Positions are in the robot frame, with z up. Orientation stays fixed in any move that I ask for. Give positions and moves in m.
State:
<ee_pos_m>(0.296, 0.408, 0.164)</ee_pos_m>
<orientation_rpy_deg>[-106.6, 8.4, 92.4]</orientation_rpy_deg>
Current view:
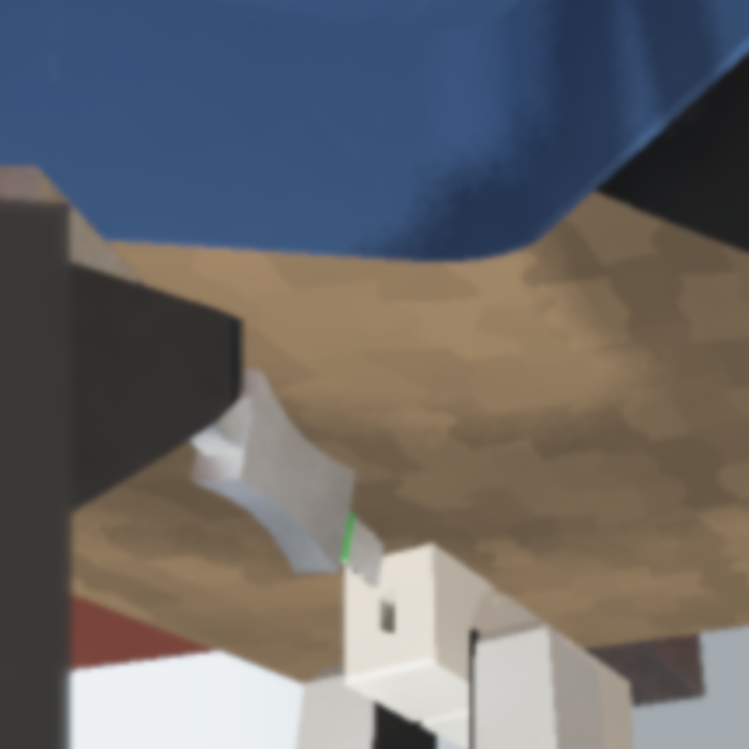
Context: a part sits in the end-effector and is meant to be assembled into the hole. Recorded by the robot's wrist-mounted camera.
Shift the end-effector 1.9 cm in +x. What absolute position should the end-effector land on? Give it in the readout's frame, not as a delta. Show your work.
Now at (0.296, 0.408, 0.164)
Move by (0.019, 0.000, 0.000)
x: 0.296 + 0.019 = 0.315
y: 0.408 + 0.000 = 0.408
z: 0.164 + 0.000 = 0.164
=> (0.315, 0.408, 0.164)
